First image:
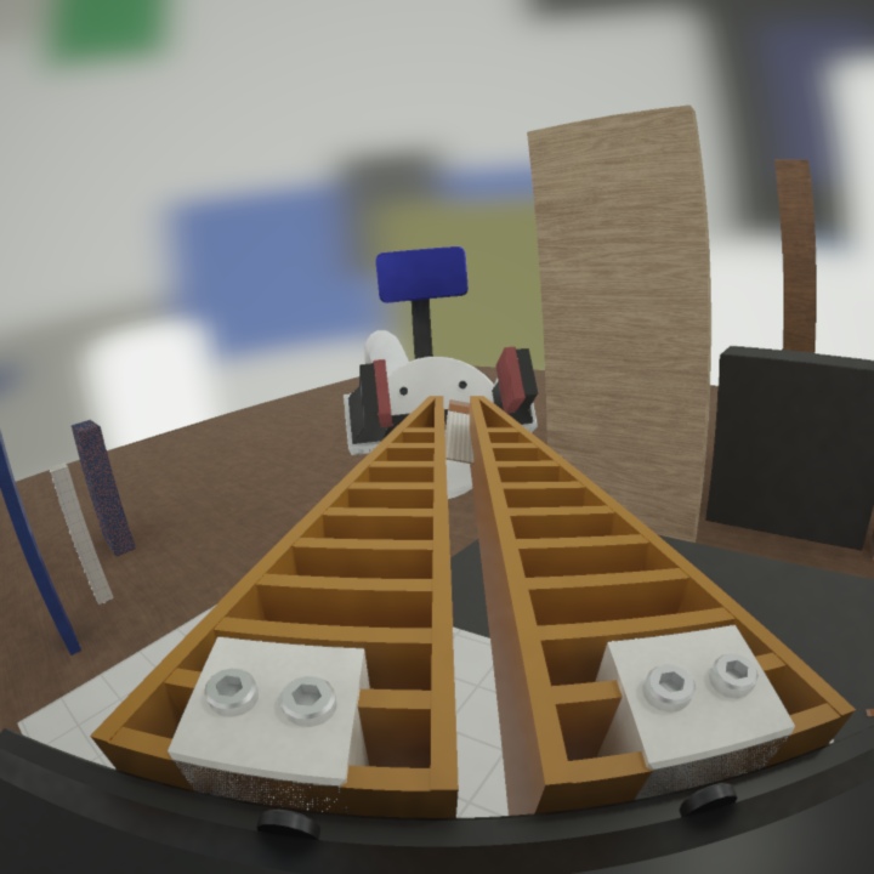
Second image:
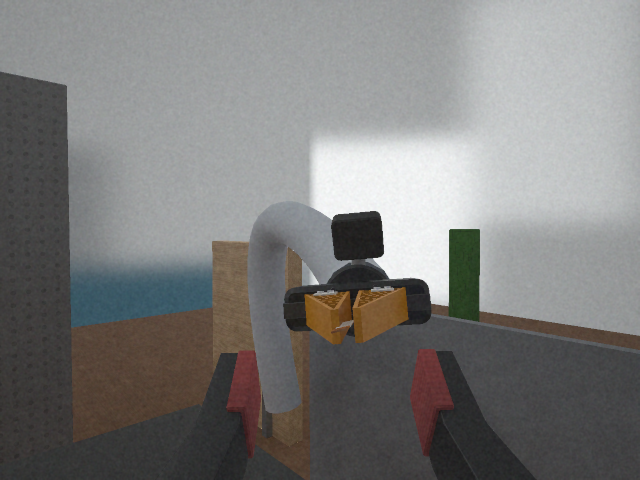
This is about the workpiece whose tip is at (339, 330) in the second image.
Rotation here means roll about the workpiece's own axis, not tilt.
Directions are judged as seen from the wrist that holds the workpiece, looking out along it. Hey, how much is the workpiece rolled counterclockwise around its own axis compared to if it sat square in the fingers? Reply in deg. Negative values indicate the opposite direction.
-10
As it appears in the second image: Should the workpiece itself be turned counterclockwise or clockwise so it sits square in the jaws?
clockwise
